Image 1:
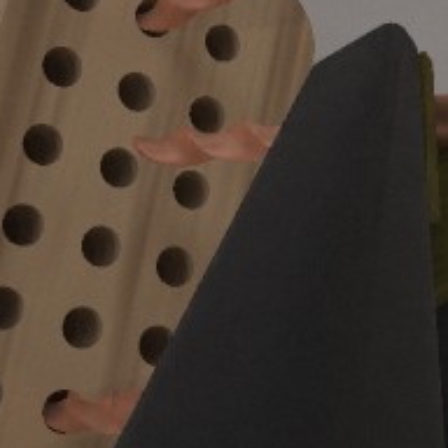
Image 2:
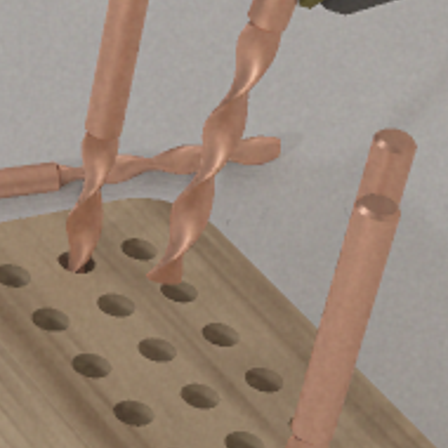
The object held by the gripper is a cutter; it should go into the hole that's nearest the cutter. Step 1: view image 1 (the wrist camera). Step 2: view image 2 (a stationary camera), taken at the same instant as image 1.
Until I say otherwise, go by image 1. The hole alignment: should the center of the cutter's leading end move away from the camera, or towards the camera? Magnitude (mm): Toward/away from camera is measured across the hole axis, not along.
Away, 0.9 mm
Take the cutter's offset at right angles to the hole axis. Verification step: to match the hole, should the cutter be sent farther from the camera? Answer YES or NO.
YES
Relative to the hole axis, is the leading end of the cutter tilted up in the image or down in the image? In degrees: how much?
Up, 7°
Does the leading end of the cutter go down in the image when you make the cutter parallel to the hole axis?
Yes
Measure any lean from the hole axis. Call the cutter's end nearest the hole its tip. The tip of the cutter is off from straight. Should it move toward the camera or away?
away
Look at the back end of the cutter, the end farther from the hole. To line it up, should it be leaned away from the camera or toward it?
Toward it
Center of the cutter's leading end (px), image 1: x=147, y=149
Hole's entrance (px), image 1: x=119, y=167
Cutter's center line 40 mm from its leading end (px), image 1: x=389, y=126
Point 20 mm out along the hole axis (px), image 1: x=199, y=141
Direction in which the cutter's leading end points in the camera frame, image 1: [-0.63, 0.06, 0.77]
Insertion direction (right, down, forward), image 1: [-0.55, 0.16, 0.82]
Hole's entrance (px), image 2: x=157, y=349
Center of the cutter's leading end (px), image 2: x=163, y=278
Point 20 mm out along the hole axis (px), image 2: x=191, y=203
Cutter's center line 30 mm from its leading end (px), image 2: x=256, y=48
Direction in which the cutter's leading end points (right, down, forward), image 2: [-0.34, 0.73, 0.59]
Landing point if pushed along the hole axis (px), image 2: x=147, y=350
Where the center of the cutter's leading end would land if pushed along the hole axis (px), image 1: x=109, y=162
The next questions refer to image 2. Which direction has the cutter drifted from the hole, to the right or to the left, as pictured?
It has drifted to the left.
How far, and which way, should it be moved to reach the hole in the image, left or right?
1.1 mm right
